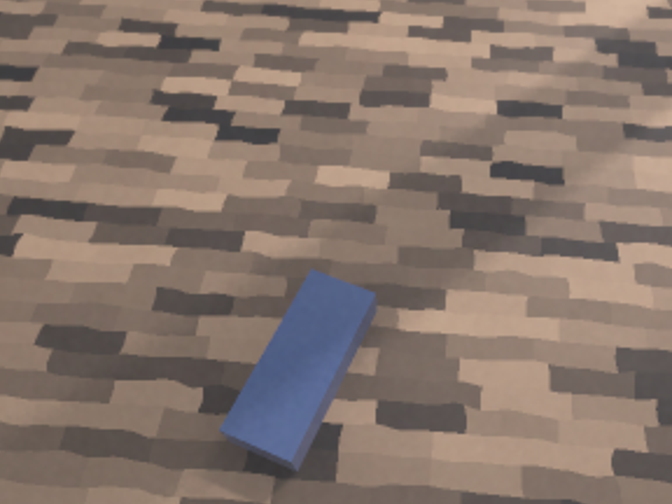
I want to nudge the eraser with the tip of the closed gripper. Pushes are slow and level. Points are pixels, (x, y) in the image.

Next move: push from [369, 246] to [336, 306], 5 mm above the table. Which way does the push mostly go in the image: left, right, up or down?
down

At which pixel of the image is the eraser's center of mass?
[304, 365]

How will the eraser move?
It slides along with almost no turn.
